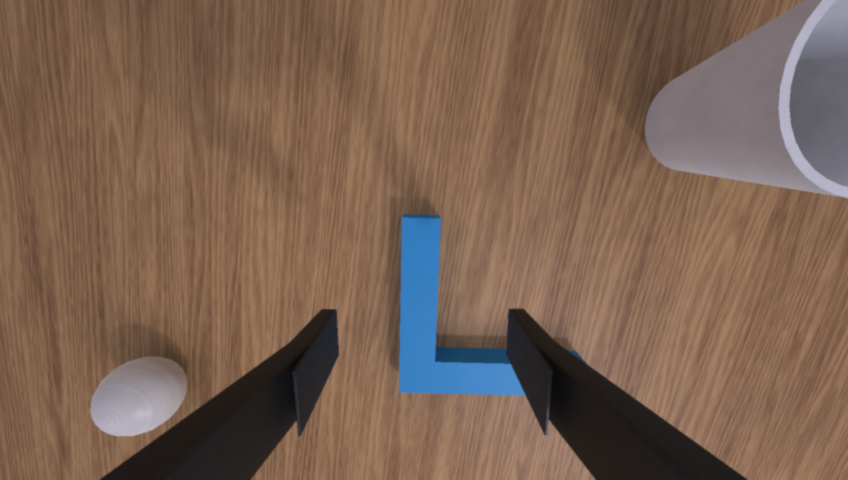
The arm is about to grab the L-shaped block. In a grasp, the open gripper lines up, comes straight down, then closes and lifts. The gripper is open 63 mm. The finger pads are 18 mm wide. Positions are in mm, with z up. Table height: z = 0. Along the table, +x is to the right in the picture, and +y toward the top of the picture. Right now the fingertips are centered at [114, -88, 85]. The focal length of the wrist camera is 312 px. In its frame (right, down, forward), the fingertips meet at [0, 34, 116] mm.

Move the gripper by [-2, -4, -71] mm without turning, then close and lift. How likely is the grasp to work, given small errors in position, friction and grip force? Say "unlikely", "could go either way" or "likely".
likely

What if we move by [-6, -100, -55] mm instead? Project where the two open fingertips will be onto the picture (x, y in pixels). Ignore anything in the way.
[361, 440] and [465, 440]

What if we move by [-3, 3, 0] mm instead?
[330, 323] and [500, 323]

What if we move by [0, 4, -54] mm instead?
[364, 277] and [481, 277]

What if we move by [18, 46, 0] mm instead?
[383, 207] and [566, 207]
